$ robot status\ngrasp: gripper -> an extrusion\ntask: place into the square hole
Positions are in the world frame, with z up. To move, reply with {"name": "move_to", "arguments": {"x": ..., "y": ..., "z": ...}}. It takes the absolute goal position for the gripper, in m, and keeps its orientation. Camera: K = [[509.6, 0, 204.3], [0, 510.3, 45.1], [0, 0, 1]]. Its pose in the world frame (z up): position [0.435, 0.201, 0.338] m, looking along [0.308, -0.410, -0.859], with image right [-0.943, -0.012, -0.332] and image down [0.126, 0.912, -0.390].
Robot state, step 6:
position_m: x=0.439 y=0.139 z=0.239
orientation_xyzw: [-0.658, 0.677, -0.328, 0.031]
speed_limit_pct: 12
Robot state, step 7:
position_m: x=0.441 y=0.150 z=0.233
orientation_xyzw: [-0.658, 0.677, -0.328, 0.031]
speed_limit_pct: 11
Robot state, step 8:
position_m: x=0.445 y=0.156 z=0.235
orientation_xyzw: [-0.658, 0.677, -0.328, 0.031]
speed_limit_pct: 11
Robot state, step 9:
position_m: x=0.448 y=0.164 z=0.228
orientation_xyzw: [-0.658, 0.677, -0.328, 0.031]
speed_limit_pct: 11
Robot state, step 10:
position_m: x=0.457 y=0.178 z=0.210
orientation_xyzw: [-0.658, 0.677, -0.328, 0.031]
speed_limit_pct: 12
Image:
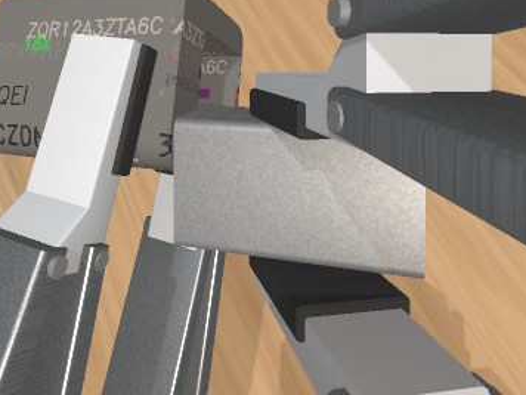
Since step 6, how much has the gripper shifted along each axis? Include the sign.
x=0.018 y=0.039 z=-0.029
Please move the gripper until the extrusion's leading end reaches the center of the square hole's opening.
{"name": "move_to", "arguments": {"x": 0.456, "y": 0.151, "z": 0.191}}
